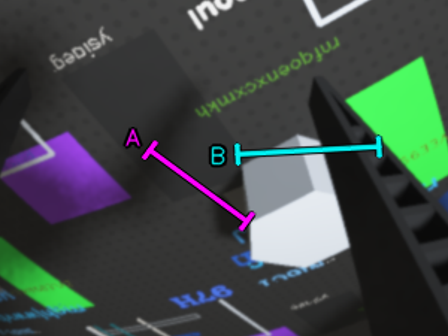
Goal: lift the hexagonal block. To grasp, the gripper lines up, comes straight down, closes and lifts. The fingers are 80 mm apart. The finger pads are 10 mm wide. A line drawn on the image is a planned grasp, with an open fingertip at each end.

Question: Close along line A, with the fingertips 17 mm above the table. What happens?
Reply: A finger hits the hexagonal block on the way in.
